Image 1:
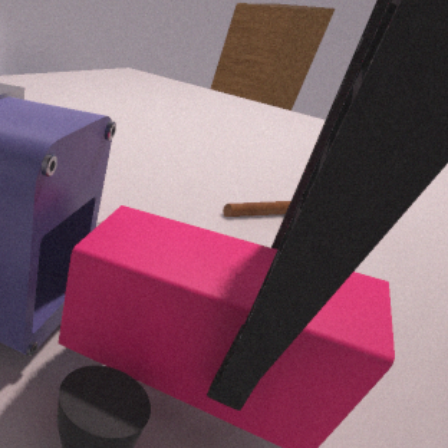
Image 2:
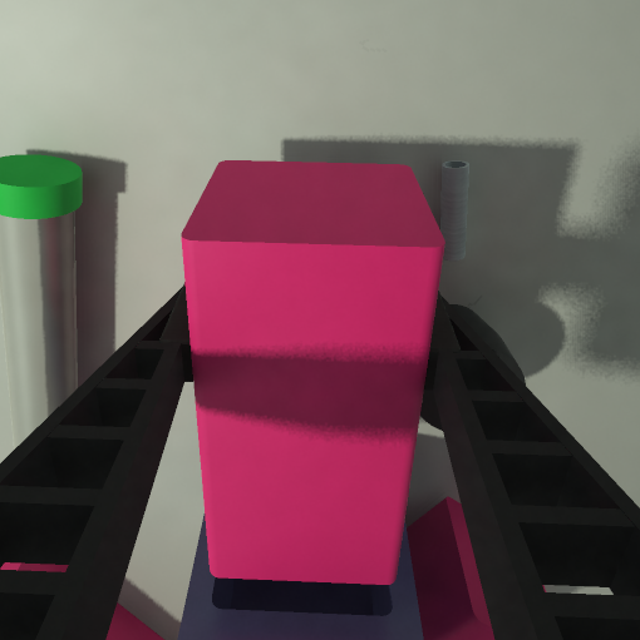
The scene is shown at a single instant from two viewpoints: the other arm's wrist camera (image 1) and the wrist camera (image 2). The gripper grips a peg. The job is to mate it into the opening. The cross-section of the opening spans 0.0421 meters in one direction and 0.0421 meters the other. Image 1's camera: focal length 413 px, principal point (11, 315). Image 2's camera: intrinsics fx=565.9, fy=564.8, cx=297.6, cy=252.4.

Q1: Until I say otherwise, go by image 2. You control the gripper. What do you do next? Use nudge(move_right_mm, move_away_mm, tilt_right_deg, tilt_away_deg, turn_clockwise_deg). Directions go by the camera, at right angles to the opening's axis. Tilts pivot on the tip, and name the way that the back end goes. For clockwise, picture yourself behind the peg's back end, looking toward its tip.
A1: nudge(0.0, 0.1, 0, 0, 0)
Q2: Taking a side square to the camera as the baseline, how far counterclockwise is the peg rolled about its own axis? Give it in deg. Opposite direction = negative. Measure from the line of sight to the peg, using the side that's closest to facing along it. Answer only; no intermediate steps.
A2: 0
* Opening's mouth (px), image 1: (64, 265)
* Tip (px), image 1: (90, 274)
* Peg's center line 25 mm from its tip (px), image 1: (155, 298)
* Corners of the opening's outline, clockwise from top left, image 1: (40, 238), (96, 195), (80, 284), (31, 335)
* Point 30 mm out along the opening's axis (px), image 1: (138, 292)
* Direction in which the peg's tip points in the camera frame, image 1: [-0.83, -0.38, 0.41]
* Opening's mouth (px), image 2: (303, 530)
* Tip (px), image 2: (304, 501)
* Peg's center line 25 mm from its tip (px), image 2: (306, 427)
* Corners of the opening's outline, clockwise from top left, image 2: (234, 465), (377, 470), (394, 616), (209, 608)
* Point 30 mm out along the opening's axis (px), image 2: (306, 446)
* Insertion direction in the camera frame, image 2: [-0.01, 0.89, 0.45]
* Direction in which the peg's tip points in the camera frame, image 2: [-0.02, 0.89, 0.45]
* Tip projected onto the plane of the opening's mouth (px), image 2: (303, 531)
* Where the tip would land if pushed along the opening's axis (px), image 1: (64, 264)
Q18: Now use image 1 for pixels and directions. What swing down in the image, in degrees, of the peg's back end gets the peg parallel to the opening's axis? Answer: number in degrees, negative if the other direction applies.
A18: 0
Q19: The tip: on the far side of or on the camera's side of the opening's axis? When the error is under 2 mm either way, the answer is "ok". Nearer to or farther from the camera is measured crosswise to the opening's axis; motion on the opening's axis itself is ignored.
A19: ok
